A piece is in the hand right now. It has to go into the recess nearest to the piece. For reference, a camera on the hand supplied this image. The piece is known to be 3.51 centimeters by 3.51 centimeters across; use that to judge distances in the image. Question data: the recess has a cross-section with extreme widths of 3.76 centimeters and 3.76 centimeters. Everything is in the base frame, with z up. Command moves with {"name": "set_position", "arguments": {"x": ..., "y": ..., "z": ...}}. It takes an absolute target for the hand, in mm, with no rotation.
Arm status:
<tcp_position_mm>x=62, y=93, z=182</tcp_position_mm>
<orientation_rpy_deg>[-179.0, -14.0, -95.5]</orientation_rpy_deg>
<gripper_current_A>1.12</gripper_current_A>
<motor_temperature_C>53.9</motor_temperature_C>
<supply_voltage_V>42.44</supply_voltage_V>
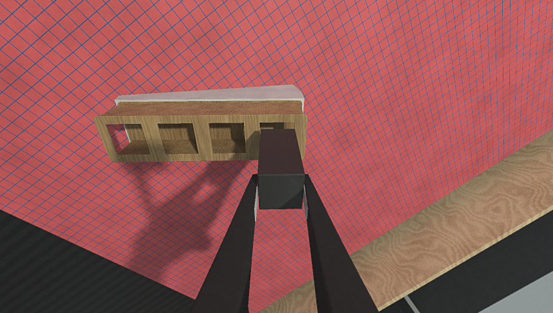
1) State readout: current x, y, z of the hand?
x=62, y=93, z=182

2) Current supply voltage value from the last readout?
42.44 V
